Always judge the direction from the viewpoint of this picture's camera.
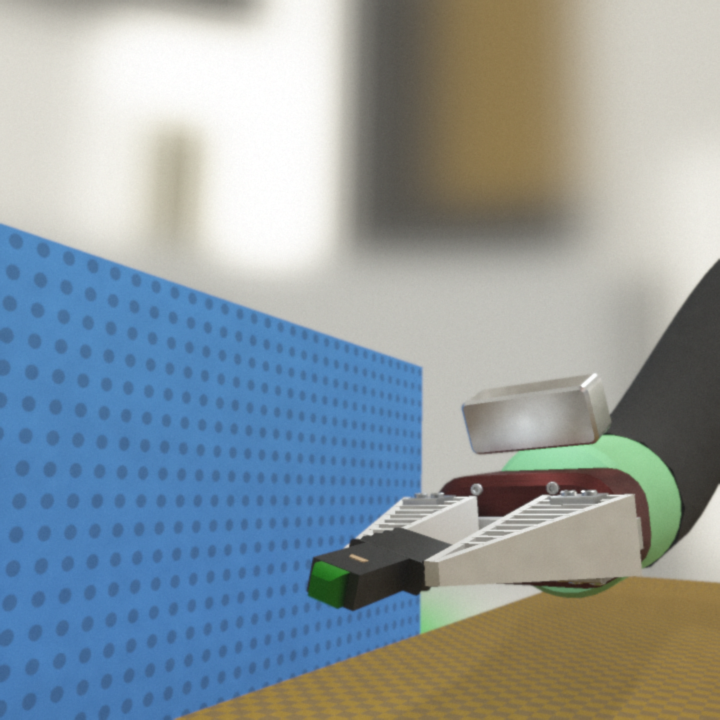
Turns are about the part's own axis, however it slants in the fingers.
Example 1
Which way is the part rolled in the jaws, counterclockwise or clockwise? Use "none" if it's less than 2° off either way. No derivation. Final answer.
Clockwise

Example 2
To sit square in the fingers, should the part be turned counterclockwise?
Yes
